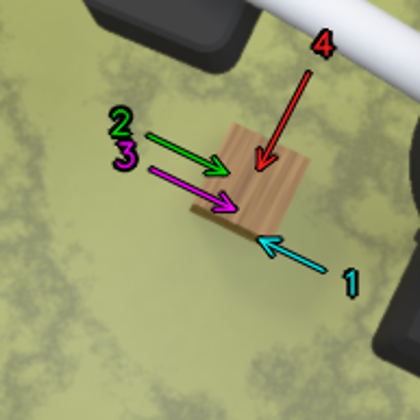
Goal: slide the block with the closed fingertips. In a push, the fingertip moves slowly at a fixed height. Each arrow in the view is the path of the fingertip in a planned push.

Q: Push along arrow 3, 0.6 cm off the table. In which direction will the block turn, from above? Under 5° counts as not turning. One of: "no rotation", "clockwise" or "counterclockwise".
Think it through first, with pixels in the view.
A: The push goes from (151, 169) to (233, 209).
In the view, it goes mostly right.
The center of mass is at (249, 185).
The push's line passes below the center of mass.
Pushing right, below the center of mass, turns it counterclockwise.
Answer: counterclockwise
